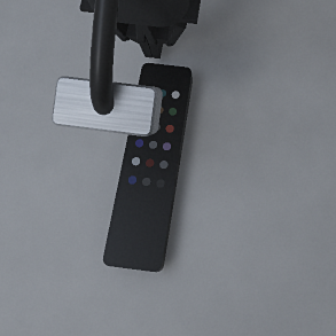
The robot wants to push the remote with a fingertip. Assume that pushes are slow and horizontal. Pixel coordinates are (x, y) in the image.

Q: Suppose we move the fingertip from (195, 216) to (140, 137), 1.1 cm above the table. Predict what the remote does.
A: It slides along with almost no turn.
